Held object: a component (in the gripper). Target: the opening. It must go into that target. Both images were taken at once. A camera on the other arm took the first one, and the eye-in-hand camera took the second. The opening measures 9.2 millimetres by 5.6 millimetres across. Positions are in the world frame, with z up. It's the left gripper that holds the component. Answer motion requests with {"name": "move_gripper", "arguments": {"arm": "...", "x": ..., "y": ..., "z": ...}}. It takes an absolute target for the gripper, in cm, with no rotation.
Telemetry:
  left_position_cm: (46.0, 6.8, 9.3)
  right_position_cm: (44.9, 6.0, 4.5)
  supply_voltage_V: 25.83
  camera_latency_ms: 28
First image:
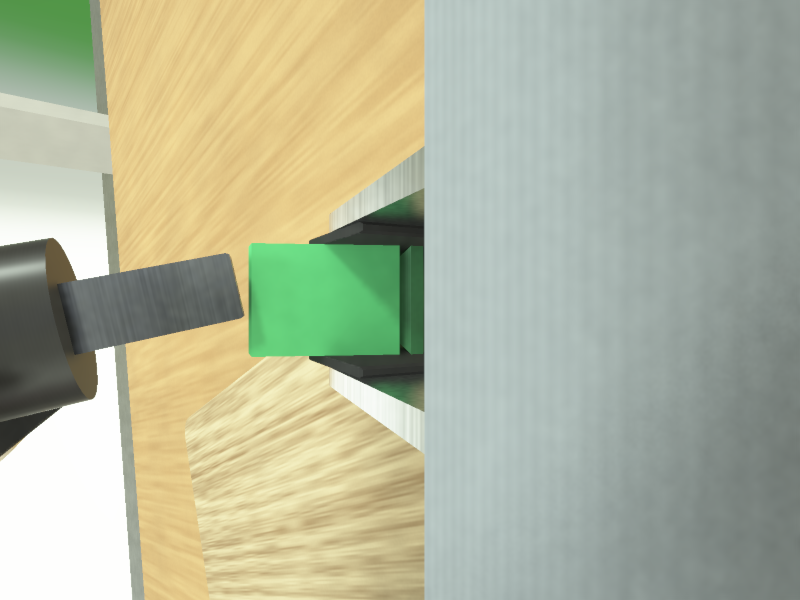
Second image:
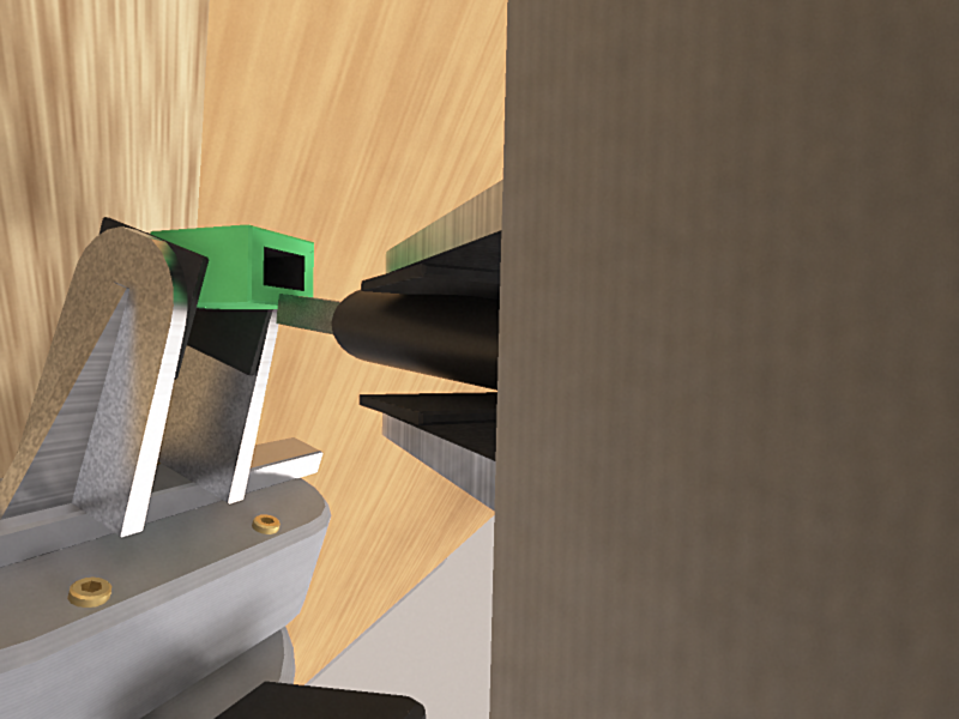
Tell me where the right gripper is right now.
(44.9, 6.0, 4.5)
